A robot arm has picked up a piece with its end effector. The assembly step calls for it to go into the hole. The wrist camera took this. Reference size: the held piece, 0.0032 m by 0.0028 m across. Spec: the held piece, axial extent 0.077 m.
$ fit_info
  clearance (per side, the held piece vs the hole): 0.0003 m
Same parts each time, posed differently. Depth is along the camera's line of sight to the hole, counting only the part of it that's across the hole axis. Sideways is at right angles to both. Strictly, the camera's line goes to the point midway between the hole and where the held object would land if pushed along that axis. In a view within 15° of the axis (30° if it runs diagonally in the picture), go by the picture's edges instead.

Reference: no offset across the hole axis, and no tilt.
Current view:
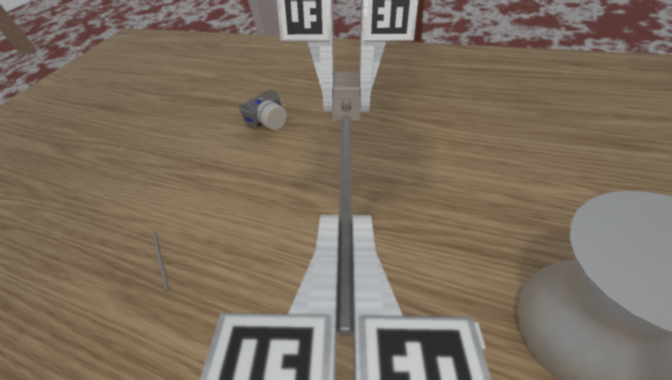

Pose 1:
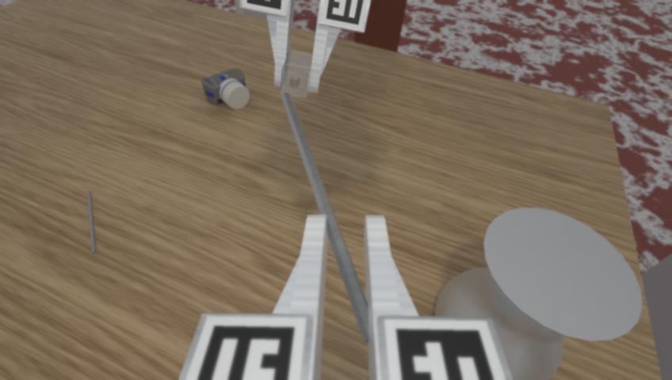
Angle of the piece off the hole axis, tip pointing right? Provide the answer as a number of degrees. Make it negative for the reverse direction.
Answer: -21.3

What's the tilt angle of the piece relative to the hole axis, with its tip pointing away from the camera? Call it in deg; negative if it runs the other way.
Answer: -4.4

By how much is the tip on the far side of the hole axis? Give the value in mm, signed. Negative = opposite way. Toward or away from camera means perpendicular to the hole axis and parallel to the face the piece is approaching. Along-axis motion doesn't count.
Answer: -5

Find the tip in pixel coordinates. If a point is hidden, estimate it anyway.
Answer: [286, 96]

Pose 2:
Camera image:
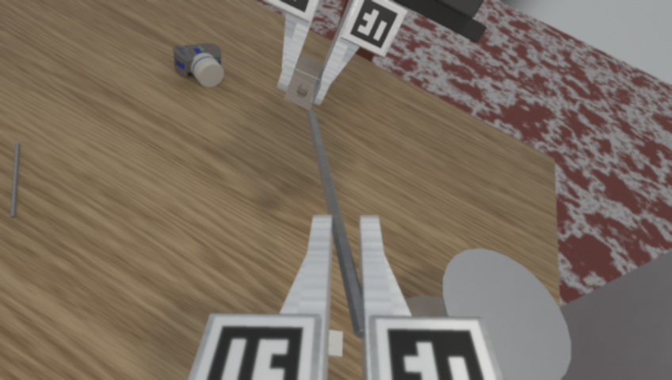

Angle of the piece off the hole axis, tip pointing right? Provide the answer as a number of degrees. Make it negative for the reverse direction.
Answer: -11.6

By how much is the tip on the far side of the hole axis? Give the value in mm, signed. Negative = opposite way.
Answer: 2

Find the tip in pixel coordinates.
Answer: [311, 113]

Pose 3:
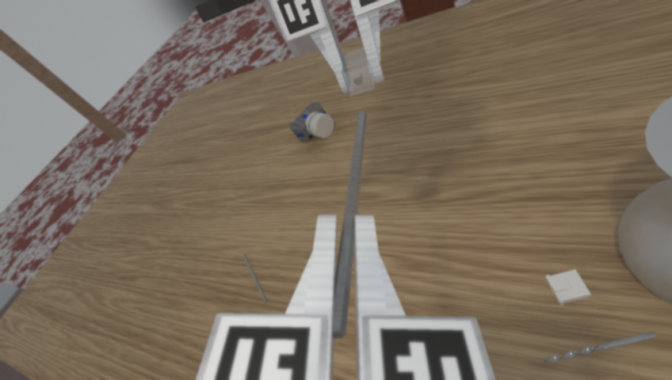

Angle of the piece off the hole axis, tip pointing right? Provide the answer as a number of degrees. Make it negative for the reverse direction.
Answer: 5.2

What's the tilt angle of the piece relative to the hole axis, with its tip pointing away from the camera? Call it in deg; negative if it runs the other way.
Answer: -1.8

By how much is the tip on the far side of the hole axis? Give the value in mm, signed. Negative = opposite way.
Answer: 2

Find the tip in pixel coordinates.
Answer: [362, 114]

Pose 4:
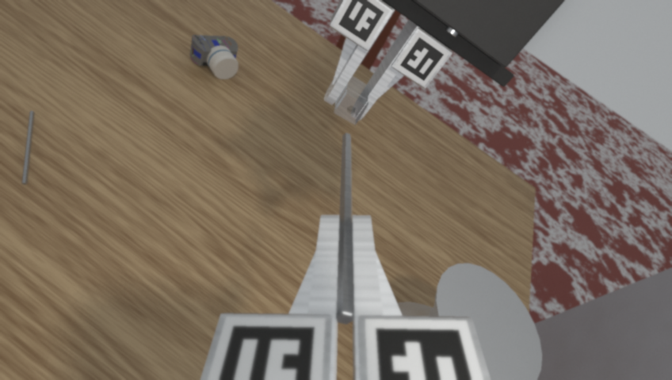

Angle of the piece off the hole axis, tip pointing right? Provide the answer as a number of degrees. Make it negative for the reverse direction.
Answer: -1.1

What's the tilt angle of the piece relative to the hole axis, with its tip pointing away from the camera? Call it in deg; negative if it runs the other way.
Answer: 7.3

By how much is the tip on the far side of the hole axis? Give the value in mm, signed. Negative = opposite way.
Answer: 0

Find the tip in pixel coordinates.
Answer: [346, 136]
